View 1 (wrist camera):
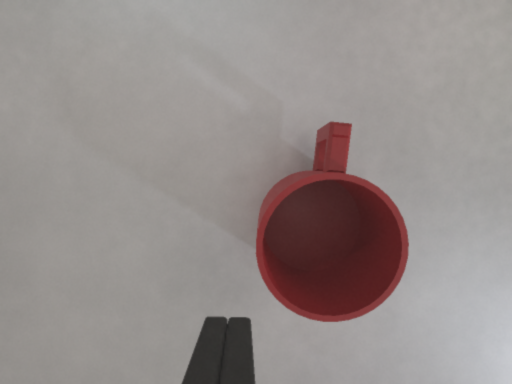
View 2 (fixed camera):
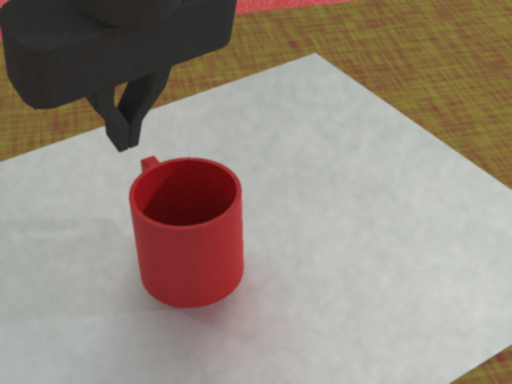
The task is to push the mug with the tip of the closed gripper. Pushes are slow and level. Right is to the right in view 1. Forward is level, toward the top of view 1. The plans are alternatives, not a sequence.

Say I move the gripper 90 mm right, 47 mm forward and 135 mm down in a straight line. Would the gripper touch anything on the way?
Yes

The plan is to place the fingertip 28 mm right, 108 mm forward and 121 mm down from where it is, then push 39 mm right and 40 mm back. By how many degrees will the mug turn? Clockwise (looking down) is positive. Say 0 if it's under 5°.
29

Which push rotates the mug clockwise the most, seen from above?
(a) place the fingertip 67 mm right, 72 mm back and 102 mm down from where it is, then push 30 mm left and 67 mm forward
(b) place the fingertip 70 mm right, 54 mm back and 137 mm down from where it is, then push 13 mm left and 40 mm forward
(a)

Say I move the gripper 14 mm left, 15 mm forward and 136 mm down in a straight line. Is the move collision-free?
No

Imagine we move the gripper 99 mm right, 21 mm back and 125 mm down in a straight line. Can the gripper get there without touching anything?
No
